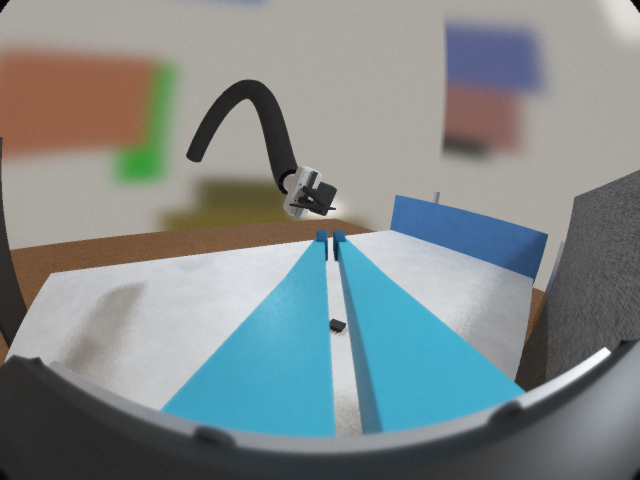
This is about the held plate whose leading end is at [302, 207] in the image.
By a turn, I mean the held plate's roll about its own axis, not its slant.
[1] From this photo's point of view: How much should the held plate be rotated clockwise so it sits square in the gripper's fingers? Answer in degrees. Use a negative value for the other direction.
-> 16
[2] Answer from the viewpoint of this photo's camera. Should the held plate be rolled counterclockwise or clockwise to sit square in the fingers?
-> clockwise
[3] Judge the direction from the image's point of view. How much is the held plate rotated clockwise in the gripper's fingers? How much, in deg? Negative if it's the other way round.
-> -16
